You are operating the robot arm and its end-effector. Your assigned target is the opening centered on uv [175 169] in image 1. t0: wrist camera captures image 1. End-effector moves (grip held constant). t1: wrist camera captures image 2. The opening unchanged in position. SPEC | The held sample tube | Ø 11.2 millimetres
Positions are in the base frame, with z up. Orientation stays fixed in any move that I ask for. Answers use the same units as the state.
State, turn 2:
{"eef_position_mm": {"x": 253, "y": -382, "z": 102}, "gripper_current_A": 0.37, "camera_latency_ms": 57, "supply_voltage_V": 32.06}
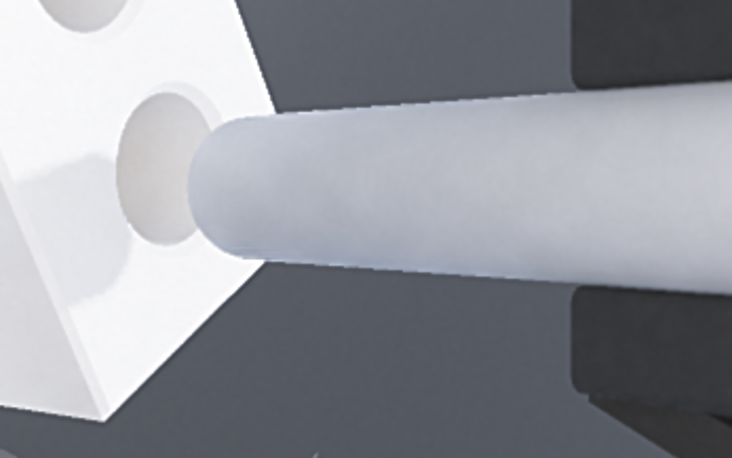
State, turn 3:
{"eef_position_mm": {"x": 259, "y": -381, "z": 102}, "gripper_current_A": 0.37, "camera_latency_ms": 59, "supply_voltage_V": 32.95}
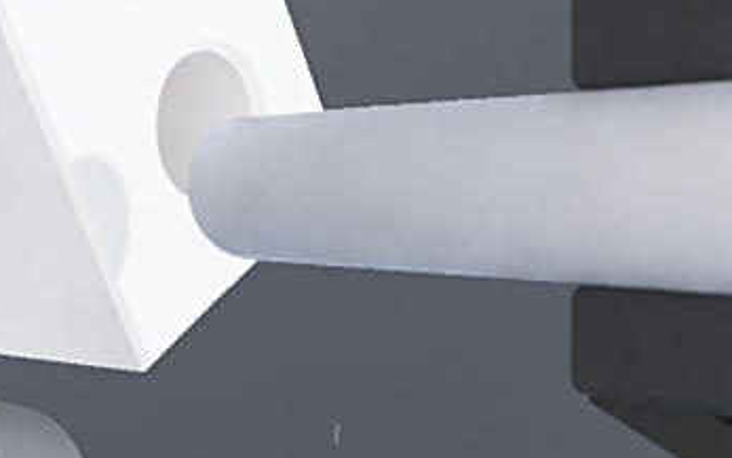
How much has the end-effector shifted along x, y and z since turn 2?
{"x": 6, "y": 1, "z": 0}
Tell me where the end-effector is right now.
{"x": 259, "y": -381, "z": 102}
